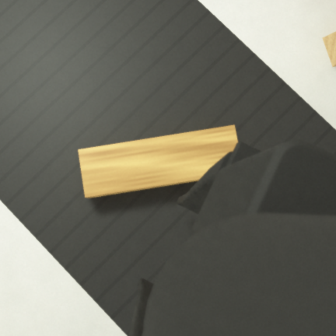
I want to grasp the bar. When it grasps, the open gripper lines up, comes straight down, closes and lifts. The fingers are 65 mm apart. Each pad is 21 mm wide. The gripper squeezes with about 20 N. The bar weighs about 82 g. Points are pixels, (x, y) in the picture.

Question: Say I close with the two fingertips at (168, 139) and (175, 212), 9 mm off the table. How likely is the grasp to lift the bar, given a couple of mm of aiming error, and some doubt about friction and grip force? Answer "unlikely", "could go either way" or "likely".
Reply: could go either way
